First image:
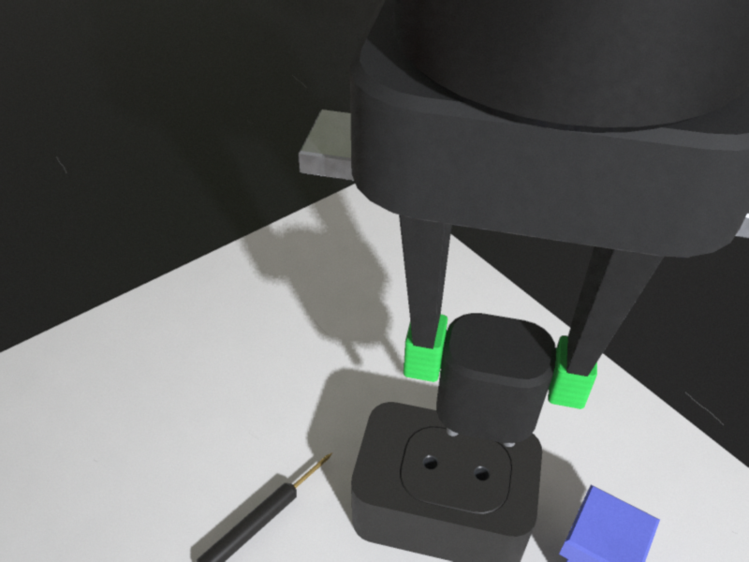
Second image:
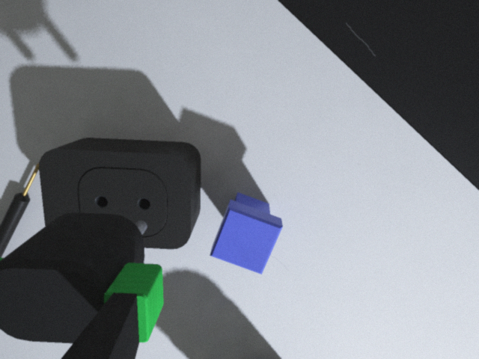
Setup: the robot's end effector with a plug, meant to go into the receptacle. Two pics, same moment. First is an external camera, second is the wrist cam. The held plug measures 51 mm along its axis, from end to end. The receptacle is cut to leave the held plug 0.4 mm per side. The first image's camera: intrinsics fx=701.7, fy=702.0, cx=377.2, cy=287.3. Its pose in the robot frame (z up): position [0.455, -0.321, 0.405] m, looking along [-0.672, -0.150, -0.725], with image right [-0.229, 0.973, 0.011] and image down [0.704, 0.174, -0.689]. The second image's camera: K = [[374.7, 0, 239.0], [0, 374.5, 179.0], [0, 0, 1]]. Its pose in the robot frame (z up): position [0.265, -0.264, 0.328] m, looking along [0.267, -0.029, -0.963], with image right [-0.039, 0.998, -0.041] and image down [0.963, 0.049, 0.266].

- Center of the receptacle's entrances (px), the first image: (456, 468)
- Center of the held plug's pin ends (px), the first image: (480, 436)
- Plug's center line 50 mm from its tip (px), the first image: (499, 347)
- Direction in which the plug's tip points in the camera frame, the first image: [0.00, 0.67, 0.74]
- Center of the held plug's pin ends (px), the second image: (117, 224)
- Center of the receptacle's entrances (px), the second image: (122, 203)
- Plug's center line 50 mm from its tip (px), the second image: (46, 304)
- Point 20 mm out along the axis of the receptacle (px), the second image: (105, 219)
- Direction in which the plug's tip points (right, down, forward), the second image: [0.04, -0.29, 0.96]
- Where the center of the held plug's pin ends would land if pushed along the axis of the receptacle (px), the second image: (136, 203)
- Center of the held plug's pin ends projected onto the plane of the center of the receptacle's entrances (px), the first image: (472, 471)
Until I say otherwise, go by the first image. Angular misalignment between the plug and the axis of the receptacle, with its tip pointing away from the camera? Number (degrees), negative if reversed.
1
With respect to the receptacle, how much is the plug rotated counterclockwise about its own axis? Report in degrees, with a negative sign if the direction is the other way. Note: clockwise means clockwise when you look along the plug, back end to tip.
1
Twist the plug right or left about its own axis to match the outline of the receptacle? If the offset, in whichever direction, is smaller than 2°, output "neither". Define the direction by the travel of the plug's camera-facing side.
neither
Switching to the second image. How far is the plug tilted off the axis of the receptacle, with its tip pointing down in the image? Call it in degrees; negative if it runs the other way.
-1
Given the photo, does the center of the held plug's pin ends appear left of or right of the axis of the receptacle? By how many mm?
Right, 6.1 mm
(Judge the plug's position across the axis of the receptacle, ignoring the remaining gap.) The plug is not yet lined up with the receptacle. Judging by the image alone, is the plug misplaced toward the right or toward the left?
Toward the right
